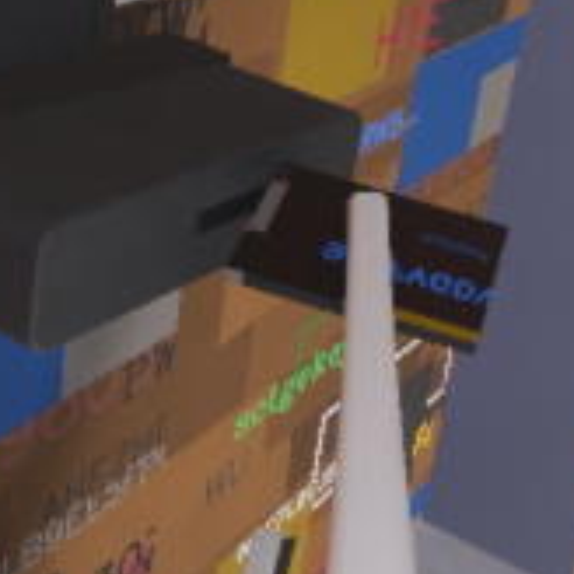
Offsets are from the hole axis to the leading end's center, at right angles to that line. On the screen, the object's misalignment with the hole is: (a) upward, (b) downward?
(b) downward

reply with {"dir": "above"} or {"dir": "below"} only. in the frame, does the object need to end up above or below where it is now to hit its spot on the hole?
{"dir": "above"}

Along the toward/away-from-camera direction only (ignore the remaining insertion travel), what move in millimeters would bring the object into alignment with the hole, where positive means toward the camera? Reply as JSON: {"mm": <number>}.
{"mm": -5.1}

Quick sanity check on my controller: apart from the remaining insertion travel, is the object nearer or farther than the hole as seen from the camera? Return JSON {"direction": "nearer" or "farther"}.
{"direction": "nearer"}

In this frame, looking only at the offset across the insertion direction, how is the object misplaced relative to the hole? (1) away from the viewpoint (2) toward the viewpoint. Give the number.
2

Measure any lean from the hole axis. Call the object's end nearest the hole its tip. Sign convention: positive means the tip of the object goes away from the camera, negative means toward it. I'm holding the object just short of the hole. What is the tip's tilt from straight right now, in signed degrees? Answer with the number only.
-18

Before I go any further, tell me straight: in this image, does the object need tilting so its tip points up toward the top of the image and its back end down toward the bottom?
Yes

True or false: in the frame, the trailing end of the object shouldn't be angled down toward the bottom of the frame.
False
